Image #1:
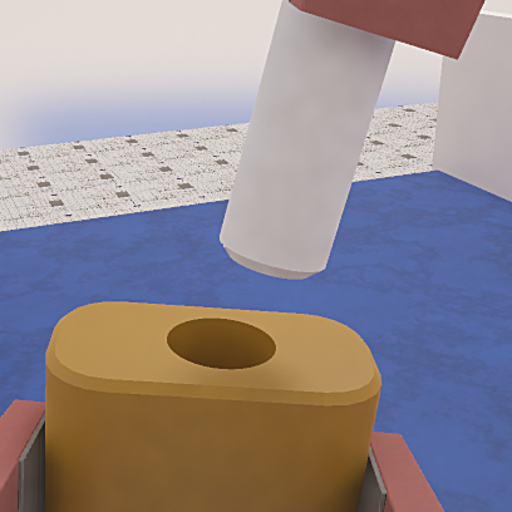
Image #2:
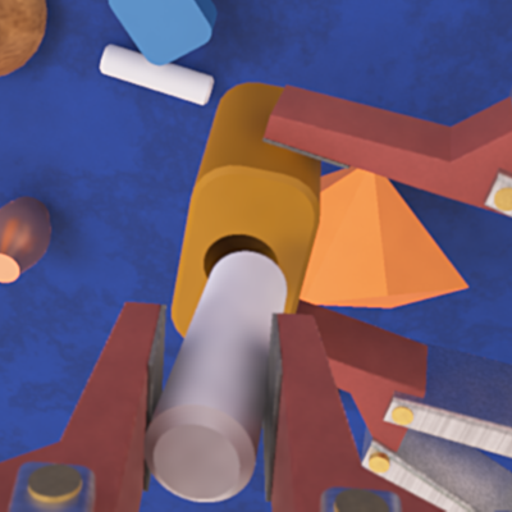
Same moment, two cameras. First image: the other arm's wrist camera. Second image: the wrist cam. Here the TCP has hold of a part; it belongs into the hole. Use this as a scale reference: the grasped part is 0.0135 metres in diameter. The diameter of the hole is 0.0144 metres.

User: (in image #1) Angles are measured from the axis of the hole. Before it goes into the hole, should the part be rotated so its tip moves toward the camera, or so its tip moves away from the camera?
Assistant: It should be rotated so its tip moves away from the camera.

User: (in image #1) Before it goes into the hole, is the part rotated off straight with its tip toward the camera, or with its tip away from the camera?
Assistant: It's rotated with its tip toward the camera.

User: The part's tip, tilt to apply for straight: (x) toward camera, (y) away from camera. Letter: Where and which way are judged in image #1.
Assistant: y

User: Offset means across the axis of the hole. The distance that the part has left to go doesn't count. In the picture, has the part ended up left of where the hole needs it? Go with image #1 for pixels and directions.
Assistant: No

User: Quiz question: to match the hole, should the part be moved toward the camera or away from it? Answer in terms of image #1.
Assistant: Away from it

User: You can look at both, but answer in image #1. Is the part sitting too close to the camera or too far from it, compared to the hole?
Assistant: Too close

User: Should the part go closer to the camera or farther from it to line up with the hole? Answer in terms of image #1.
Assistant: Farther

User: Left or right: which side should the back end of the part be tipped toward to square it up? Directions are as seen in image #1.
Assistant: Left

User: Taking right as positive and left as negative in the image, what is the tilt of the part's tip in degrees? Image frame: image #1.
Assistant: -8.9°
